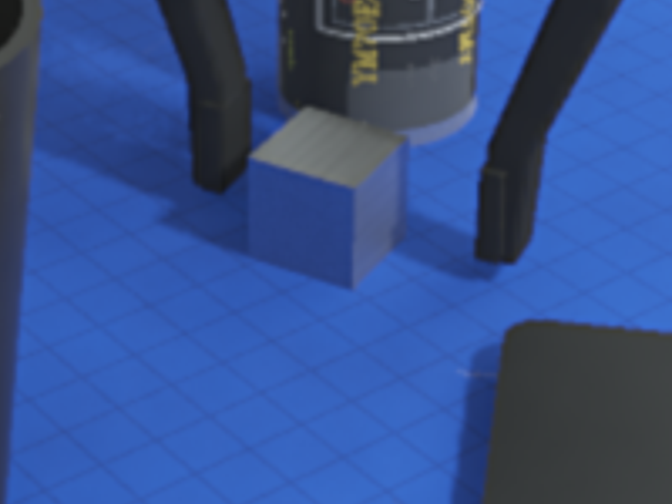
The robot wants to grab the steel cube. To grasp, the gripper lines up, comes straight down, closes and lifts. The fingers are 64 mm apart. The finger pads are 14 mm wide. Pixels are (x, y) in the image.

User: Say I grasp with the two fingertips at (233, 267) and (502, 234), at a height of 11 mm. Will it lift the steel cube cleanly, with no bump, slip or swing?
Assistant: No
